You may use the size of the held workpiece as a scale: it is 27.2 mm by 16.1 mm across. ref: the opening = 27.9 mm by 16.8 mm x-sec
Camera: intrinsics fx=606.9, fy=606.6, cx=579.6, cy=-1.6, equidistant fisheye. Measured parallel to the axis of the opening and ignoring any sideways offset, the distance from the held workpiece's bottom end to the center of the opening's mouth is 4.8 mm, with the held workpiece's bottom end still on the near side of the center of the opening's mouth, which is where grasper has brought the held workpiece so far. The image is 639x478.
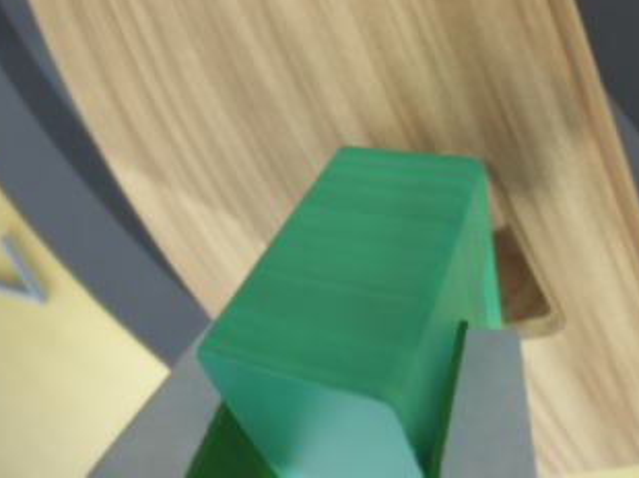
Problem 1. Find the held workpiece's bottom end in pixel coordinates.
(424, 249)
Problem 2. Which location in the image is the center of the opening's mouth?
(454, 265)
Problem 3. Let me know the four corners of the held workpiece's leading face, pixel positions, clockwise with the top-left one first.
(334, 142), (483, 156), (503, 333), (380, 317)
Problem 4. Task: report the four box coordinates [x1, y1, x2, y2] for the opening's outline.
[345, 161, 554, 342]
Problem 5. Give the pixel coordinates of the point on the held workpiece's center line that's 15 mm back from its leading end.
(382, 351)
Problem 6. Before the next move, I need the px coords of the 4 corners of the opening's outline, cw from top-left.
(345, 189), (474, 161), (554, 325), (440, 342)
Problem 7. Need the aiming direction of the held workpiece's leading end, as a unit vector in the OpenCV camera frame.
[0.07, -0.33, 0.94]
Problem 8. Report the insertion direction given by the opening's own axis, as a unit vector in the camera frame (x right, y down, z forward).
[0.00, -0.31, 0.95]
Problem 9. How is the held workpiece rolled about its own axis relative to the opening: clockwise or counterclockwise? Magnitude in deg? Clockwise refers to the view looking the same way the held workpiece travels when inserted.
17° clockwise
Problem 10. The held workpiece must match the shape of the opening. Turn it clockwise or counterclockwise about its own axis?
Counterclockwise
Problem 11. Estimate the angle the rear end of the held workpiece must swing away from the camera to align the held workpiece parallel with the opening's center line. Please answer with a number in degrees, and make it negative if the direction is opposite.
-3
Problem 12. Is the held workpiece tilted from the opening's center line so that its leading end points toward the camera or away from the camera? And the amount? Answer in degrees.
3° toward
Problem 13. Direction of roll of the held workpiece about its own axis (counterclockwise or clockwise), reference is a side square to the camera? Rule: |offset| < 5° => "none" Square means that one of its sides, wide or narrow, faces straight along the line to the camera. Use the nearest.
Counterclockwise
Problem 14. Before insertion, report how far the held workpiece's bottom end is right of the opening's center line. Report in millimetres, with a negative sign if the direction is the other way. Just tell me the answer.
-3.9
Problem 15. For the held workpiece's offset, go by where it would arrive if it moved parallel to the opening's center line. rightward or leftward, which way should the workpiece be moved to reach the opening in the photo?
rightward
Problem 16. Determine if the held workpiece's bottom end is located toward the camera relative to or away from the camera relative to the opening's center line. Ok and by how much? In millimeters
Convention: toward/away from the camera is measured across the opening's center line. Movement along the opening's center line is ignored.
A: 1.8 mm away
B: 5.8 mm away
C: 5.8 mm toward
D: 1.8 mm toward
C
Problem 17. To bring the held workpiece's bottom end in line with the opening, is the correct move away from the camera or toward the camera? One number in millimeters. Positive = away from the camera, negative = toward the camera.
5.8
